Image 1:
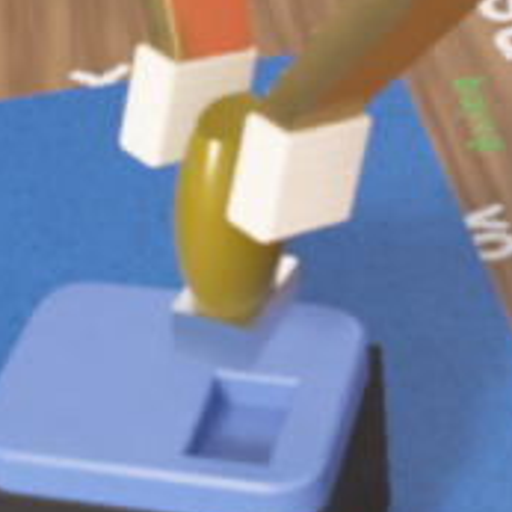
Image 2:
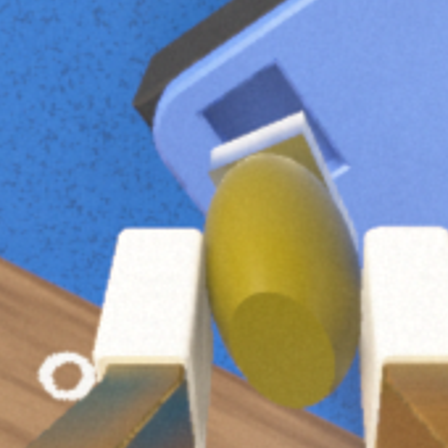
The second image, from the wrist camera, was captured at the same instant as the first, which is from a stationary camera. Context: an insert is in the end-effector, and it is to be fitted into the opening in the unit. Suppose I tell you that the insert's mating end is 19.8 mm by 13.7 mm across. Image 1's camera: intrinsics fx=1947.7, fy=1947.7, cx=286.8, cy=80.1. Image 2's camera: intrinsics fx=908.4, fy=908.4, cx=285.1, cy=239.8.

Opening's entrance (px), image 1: (241, 416)
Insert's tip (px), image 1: (236, 328)
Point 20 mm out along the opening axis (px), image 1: (231, 328)
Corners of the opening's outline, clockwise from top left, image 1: (217, 373), (295, 382), (266, 463), (184, 452)
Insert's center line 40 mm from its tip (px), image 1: (231, 135)
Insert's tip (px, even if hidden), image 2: (285, 188)
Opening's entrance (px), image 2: (274, 140)
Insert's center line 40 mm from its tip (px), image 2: (283, 333)
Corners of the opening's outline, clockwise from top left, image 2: (201, 114), (275, 64), (345, 166), (273, 212)
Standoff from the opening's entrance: 18.2 mm
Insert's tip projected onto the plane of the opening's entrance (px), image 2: (280, 151)
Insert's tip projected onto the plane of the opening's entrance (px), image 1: (245, 409)
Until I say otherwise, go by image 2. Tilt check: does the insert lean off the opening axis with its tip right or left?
Right
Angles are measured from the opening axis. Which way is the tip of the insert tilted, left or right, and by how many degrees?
Right, 4 degrees
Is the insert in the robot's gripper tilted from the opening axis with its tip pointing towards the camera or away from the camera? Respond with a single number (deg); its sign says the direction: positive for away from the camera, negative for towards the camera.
-2
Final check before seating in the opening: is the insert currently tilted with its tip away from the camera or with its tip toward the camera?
It is tilted with its tip 2° toward the camera.
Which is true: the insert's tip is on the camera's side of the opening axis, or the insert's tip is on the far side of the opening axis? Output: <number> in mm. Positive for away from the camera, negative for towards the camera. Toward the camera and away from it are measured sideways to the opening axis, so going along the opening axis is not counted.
+1.8
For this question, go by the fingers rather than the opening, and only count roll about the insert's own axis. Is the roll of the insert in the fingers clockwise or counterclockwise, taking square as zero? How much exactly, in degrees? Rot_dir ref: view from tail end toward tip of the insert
Counterclockwise, 23°
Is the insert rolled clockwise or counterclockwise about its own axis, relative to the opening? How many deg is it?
Clockwise, 10°
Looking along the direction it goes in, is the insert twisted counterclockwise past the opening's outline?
No.
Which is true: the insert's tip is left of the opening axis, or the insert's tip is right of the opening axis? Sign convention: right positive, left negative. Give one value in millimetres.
+0.7
